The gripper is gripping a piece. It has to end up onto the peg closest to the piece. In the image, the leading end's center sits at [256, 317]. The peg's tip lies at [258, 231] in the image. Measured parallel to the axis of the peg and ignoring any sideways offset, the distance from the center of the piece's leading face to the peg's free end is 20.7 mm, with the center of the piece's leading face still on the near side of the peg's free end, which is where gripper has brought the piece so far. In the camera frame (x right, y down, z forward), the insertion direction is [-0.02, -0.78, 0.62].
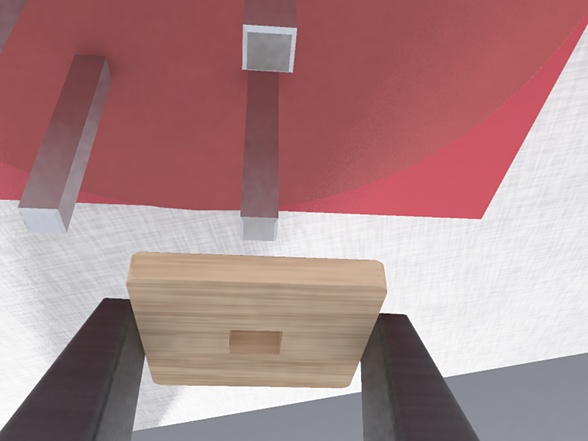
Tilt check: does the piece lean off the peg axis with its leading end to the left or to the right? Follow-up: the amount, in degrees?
0°
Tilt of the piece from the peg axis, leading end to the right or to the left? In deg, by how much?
0°
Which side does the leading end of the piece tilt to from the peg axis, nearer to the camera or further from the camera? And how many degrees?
0°
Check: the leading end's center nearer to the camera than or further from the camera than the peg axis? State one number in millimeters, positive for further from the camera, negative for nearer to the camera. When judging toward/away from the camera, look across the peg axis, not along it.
-0.2
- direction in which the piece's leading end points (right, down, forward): [-0.02, -0.78, 0.62]
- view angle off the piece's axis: 61°
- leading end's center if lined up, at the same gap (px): [256, 317]
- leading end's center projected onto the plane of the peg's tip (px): [258, 231]
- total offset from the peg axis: 0.2 mm
